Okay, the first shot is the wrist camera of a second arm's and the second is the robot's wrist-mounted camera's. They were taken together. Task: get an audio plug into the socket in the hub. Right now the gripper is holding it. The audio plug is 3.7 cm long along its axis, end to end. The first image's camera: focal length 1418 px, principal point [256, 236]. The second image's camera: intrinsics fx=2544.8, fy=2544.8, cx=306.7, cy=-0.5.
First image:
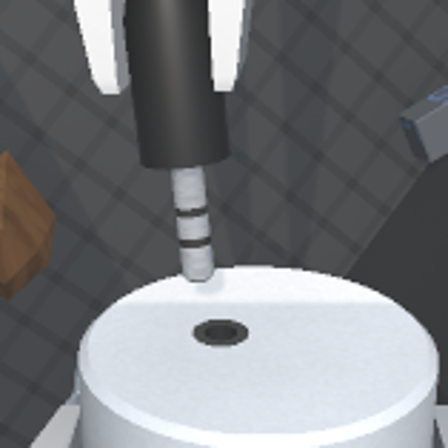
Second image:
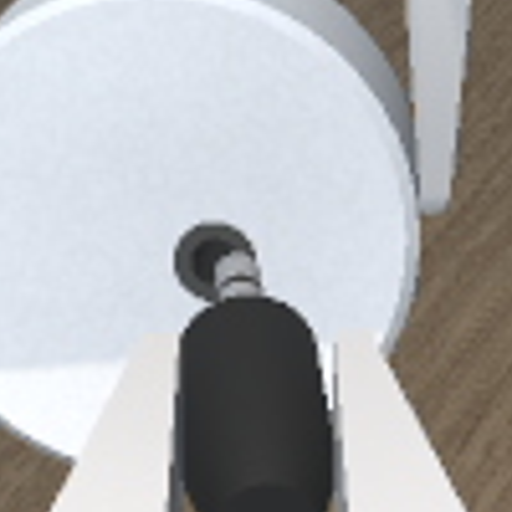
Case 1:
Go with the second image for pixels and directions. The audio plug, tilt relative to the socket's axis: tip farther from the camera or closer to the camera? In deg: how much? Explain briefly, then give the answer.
Tip at [236, 271]
30 mm back along its center line: [261, 476]
If it were straight, that would be at [201, 415]
The difference has a component of 46.7 px farther from the camera
At about 14.81 px/mm, that's 46.7 / 14.81 = 3.2 mm
Its back end leans asin(3.2 / 30) = 6° that way, so its tip points closer to the camera
=> Closer, 6°
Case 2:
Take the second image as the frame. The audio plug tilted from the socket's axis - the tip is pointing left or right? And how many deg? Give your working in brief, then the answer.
Tip at [236, 271]
30 mm back along its center line: [261, 476]
If it were straight, that would be at [201, 415]
The difference has a component of 74.1 px right
At about 15.71 px/mm, that's 74.1 / 15.71 = 4.7 mm
Its back end leans asin(4.7 / 30) = 9° that way, so its tip points left
=> Left, 9°
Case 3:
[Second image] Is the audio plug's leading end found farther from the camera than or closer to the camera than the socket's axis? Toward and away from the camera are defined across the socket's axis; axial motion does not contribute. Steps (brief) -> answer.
The second image: tip at [236, 271], socket at [215, 261]
The first image: tip at [199, 279], socket at [220, 332]
Let g be the gap along the axis, d the offset away from the second image's camera, and s the offset to the right in the second image
s ≈ 1.8 mm
In the second image it looks 0.3 mm out along the axis: 0.31 g + 0.95 d - 0.01 s = 0.3
In the first image it looks 5.9 mm out along the axis: 0.88 g + 0.45 d + 0.17 s = 5.9
Solving: g = 7.4 mm, d = -2.1 mm
=> Closer
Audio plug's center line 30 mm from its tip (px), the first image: [168, 11]
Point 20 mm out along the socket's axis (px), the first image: [222, 172]
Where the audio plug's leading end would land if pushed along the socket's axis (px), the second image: [244, 242]
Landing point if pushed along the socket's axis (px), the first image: [199, 338]
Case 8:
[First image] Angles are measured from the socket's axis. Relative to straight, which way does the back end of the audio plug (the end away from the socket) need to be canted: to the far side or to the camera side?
Camera side
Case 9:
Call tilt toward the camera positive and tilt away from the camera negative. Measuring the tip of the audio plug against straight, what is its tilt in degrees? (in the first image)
+9°
